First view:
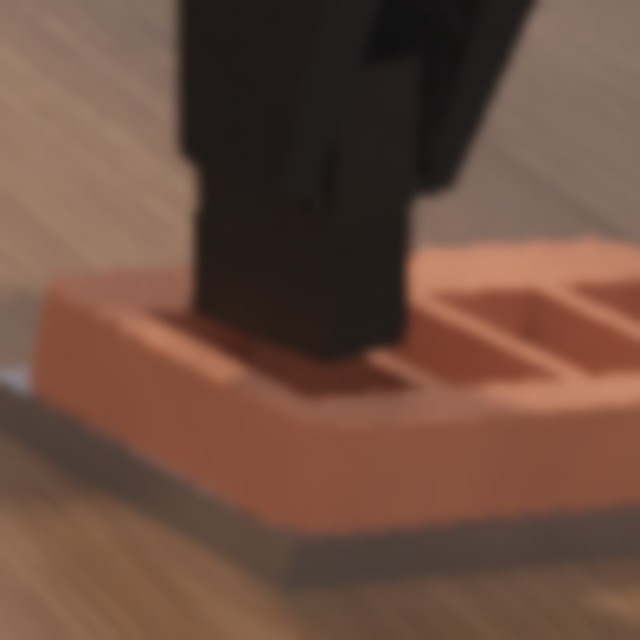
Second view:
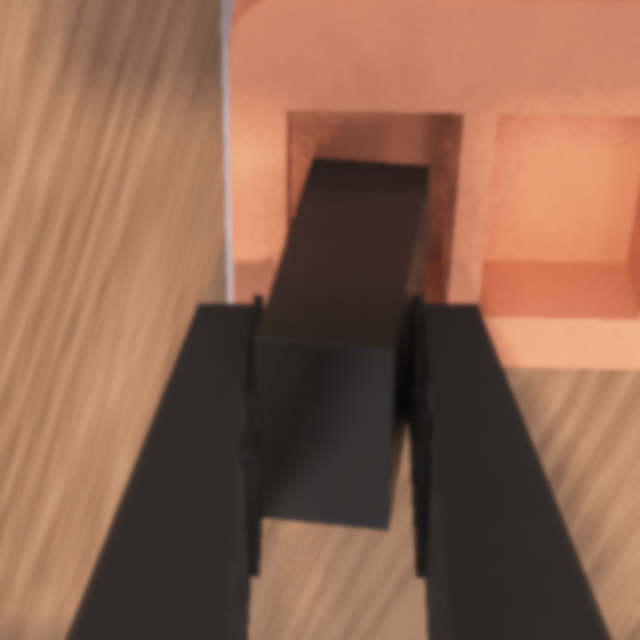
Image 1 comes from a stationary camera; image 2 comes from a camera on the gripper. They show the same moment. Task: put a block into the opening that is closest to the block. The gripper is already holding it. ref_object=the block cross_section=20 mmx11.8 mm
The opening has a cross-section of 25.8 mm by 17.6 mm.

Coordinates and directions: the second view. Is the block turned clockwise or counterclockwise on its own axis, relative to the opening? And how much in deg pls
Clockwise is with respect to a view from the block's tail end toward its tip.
1.4° counterclockwise

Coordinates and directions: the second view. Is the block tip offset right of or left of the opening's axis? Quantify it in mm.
0 mm

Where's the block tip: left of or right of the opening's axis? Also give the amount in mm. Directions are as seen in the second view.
0 mm

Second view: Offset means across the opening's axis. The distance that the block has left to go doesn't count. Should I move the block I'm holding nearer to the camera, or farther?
I should move it nearer.

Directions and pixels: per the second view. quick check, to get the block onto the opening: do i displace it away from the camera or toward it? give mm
toward the camera, 1 mm

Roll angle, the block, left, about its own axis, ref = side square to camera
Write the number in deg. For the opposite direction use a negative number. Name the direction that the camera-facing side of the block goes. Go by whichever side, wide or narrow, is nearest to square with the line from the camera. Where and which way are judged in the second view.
10.4

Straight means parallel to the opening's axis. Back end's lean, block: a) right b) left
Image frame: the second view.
b

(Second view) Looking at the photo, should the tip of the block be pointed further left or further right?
It should be pointed further left.

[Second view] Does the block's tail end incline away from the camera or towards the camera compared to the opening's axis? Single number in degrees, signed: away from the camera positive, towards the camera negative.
-4.8

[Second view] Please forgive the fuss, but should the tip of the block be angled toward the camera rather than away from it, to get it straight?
Yes
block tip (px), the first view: (297, 328)
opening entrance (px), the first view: (283, 350)
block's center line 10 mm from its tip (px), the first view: (301, 238)
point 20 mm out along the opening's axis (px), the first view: (320, 172)
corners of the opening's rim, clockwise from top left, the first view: (140, 312), (260, 304), (429, 390), (307, 399)
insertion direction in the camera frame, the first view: [-0.15, 0.96, 0.24]
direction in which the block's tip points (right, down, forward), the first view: [0.02, 0.97, 0.25]
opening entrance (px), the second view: (370, 218)
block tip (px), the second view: (369, 246)
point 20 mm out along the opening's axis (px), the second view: (373, 341)
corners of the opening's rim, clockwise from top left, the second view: (286, 110), (464, 113), (446, 316), (284, 313)
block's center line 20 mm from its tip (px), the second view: (342, 359)
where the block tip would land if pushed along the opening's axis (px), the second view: (369, 229)
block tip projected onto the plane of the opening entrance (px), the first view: (291, 355)

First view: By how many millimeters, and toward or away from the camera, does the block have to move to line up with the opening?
1 mm away from the camera.

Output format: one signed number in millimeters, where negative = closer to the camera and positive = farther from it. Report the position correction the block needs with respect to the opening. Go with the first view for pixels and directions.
1

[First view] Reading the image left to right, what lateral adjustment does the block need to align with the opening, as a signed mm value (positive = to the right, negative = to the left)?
-1 mm

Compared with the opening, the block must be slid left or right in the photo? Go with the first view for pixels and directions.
Left

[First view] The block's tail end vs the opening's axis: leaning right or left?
left
